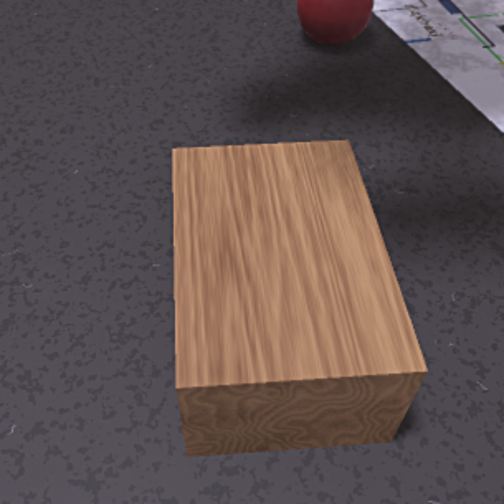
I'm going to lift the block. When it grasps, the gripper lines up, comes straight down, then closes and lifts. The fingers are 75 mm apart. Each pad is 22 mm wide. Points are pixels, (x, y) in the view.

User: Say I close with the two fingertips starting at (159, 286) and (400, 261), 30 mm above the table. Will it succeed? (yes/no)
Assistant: yes
